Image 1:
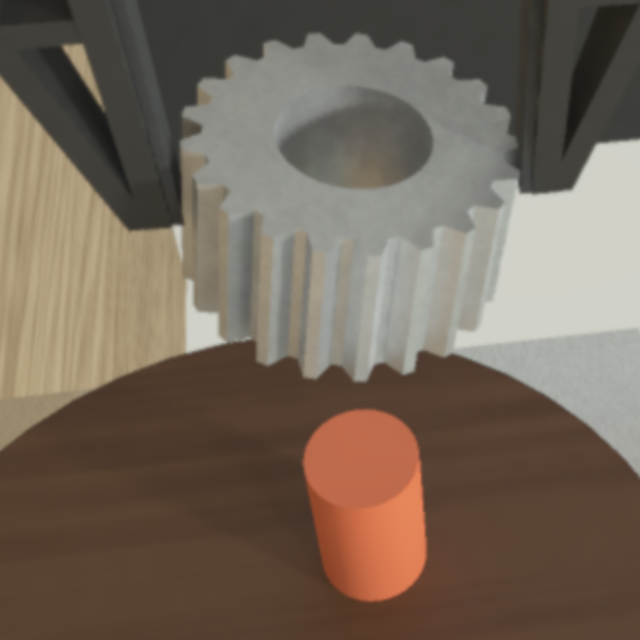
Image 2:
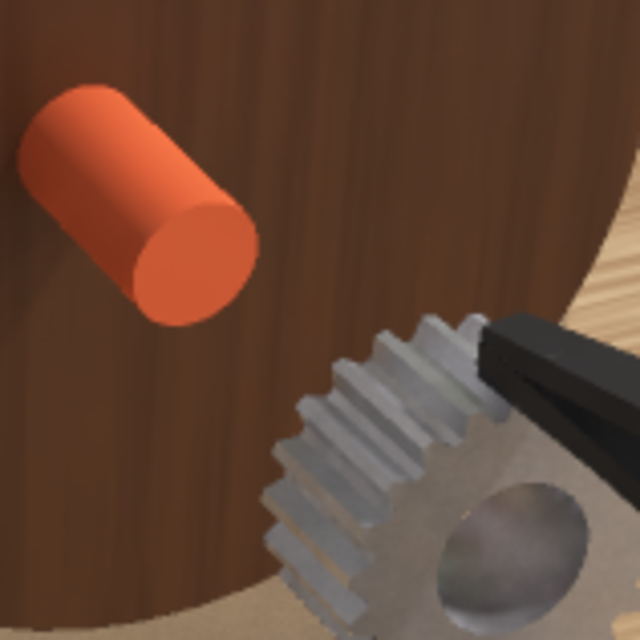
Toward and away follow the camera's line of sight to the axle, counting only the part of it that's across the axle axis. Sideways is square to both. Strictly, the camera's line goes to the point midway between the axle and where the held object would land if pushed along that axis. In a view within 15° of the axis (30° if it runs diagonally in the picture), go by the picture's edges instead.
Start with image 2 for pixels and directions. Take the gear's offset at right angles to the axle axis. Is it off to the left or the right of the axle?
right
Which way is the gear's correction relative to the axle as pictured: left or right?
Left
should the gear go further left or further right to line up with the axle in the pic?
further left
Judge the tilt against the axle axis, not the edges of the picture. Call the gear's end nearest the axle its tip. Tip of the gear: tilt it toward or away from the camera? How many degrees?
Toward, 10°
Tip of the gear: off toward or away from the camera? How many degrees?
Away, 10°
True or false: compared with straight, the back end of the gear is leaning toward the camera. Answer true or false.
true
